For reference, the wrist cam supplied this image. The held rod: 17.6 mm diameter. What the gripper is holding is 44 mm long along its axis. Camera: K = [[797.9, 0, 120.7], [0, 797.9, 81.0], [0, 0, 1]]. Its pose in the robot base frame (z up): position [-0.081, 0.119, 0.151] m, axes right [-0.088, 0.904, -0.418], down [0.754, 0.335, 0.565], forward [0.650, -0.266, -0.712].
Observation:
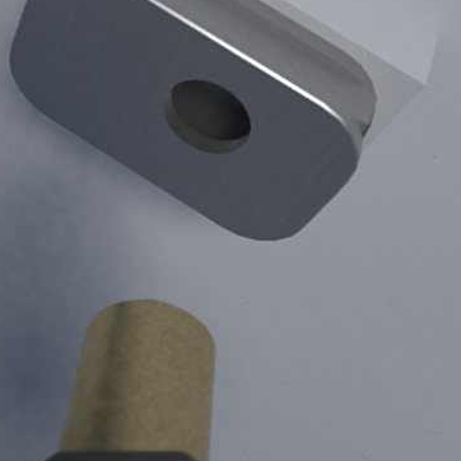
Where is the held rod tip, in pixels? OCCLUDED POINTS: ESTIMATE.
(151, 334)
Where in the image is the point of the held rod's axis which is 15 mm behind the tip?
(136, 433)
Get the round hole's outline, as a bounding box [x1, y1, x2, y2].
[163, 79, 250, 153]
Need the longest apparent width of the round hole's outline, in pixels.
93 px
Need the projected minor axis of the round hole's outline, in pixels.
67 px
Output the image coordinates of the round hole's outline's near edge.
(221, 86)
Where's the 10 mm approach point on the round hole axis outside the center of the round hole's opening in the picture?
(188, 149)
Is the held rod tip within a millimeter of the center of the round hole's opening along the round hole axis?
no
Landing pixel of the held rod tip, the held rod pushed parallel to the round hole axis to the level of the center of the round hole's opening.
(269, 96)
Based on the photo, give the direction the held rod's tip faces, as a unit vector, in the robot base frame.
[0.14, -0.26, -0.95]
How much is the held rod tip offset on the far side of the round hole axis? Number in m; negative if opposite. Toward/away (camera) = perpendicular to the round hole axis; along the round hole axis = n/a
-0.0126
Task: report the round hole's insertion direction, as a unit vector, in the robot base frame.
[0.00, 0.00, -1.00]
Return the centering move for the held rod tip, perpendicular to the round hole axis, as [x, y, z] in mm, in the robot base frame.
[10.8, -10.8, 0.0]
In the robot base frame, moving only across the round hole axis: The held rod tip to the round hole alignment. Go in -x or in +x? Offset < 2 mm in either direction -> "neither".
+x
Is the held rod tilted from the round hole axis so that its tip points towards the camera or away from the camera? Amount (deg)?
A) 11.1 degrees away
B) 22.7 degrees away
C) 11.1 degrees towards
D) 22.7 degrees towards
A
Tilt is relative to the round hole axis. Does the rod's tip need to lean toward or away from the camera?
It needs to lean toward the camera.
